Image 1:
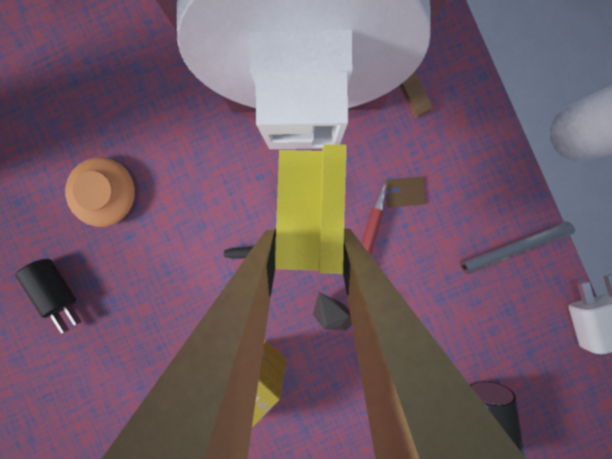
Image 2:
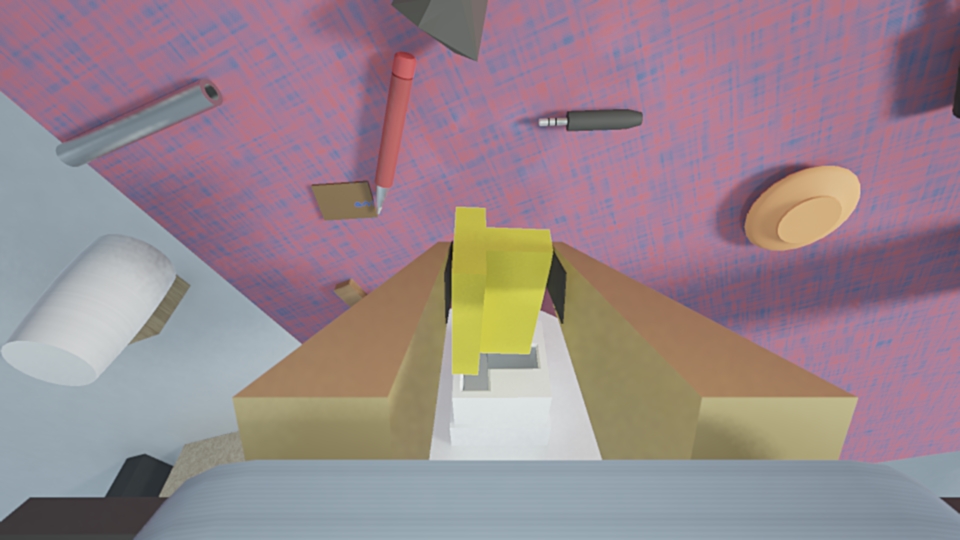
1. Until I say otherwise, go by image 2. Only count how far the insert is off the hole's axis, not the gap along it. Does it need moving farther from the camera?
No.

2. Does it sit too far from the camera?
Yes.

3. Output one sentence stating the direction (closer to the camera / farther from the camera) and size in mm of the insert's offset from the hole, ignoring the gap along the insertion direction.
The insert is 2 mm farther from the camera.

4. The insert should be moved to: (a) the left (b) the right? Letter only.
b

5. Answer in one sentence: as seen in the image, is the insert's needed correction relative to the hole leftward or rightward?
Its needed correction is rightward.

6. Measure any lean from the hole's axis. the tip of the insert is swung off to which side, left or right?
left

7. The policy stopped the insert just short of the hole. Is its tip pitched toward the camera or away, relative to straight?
Its tip is pitched away from the camera.
